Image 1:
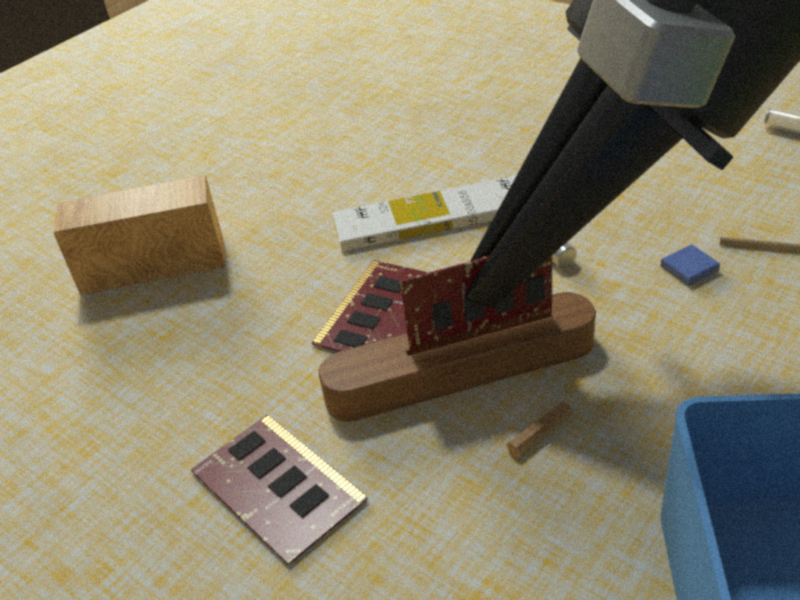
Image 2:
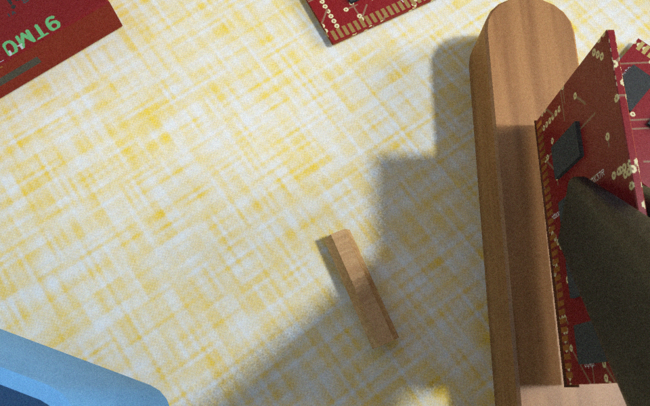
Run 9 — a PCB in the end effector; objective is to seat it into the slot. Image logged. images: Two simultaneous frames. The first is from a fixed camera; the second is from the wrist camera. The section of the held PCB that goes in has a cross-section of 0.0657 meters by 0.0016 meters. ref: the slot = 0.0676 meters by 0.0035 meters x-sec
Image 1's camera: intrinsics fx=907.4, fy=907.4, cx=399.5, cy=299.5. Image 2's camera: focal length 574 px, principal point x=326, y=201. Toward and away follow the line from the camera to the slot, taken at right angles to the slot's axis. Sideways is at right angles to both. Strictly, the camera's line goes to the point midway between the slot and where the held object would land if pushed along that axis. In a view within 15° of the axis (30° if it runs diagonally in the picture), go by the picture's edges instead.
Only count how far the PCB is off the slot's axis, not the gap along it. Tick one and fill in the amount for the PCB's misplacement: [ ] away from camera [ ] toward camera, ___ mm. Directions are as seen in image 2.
Toward camera, 1.2 mm

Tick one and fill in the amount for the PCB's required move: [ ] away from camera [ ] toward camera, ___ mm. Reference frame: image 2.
Away from camera, 1.2 mm
